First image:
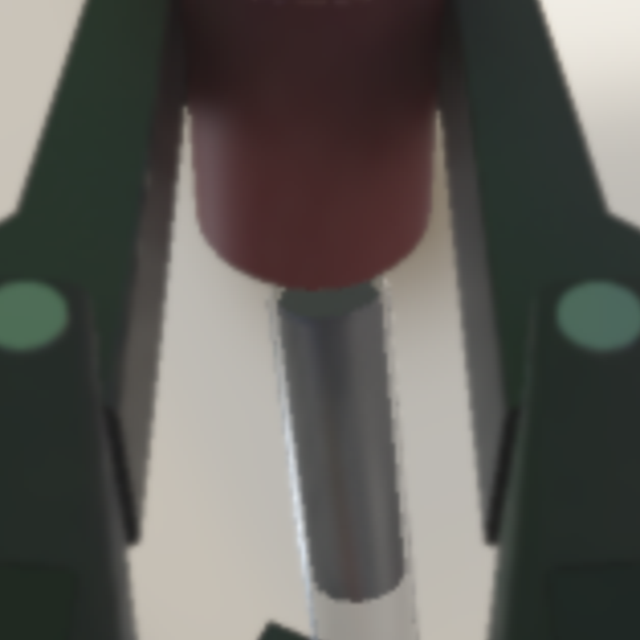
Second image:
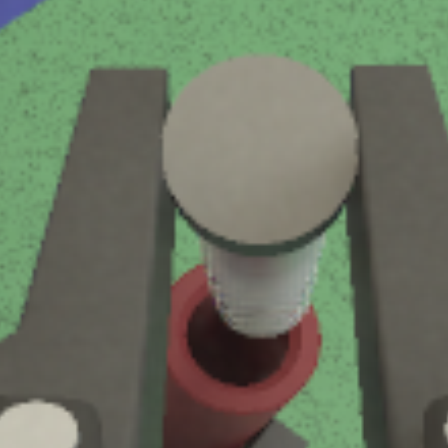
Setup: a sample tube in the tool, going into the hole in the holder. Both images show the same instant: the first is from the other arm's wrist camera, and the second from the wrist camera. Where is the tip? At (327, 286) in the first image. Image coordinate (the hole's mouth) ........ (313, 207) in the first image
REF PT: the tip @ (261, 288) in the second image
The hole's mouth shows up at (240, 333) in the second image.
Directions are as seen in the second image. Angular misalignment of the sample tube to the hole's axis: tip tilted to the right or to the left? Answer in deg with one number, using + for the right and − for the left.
+13

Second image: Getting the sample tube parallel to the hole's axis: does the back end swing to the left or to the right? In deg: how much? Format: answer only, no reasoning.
13 degrees right

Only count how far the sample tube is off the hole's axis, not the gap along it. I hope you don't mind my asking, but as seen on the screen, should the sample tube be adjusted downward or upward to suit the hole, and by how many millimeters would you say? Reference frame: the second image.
Downward, 1.9 mm

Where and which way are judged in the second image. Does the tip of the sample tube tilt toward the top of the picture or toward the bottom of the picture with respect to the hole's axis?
Up
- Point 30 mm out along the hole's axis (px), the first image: (314, 415)
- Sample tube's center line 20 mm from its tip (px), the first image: (345, 453)
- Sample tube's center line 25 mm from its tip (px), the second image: (261, 250)
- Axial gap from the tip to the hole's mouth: 11.9 mm
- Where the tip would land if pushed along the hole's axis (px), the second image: (238, 318)
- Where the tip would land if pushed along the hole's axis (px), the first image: (327, 195)
